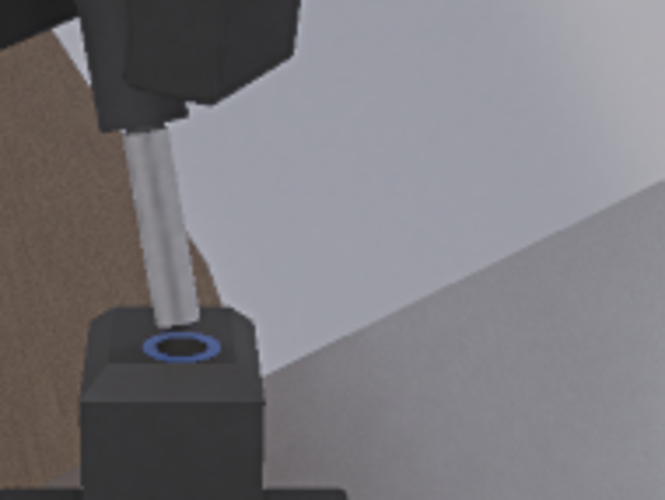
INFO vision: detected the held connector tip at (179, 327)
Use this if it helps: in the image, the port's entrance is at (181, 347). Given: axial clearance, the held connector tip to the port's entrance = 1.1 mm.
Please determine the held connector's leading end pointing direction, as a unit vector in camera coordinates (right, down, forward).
[0.17, 0.95, 0.26]

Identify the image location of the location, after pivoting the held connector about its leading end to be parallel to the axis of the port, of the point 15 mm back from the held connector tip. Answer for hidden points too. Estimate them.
(179, 162)

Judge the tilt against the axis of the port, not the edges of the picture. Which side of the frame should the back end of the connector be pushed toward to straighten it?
Right

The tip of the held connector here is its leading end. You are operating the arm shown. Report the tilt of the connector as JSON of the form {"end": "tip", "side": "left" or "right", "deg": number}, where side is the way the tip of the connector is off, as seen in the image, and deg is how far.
{"end": "tip", "side": "right", "deg": 10}

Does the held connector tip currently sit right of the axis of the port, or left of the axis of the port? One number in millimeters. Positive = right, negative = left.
-0.2

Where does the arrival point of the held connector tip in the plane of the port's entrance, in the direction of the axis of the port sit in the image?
(179, 339)

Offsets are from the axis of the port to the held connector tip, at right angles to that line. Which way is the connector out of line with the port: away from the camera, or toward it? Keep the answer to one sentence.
It is out of line away from the camera.

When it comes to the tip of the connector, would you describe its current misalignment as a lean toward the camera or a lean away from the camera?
Toward

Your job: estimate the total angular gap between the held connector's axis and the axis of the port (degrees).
14
